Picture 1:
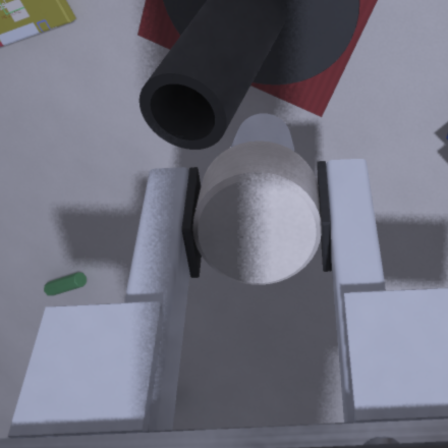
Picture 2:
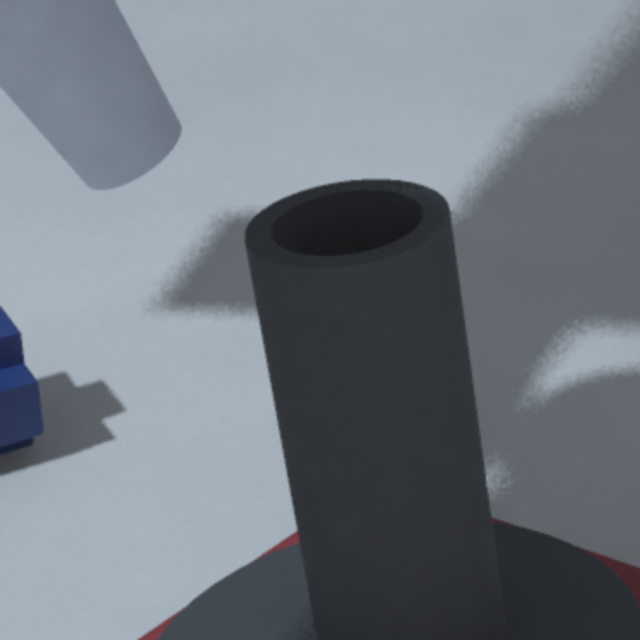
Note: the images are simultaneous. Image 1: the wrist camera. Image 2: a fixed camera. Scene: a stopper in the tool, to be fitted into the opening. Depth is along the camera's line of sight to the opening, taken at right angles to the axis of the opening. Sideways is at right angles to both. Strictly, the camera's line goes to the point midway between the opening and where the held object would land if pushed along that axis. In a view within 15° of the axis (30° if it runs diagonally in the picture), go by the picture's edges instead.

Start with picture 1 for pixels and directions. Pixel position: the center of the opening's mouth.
(182, 112)

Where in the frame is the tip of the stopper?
(263, 138)

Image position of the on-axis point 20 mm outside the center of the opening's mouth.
(150, 162)

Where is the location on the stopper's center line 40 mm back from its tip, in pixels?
(257, 221)

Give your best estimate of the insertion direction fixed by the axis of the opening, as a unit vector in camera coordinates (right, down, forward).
[0.25, -0.61, 0.75]

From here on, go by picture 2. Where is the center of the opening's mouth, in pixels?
(347, 222)

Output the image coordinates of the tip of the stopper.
(132, 152)

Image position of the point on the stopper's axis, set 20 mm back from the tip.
(35, 12)

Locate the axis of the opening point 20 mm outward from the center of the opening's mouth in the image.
(320, 54)

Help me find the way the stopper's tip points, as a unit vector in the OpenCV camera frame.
[0.42, 0.69, 0.58]

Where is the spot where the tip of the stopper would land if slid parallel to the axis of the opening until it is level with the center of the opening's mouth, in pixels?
(146, 222)

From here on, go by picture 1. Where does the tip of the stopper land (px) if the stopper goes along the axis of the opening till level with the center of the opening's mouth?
(274, 117)

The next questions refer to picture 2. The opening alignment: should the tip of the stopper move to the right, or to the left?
Right

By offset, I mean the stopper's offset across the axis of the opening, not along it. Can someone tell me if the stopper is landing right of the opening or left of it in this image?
It's landing left of it.

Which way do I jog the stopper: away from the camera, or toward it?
toward

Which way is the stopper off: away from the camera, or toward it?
away

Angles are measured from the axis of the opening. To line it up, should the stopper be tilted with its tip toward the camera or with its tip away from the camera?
Tilt it 6° with its tip toward the camera.
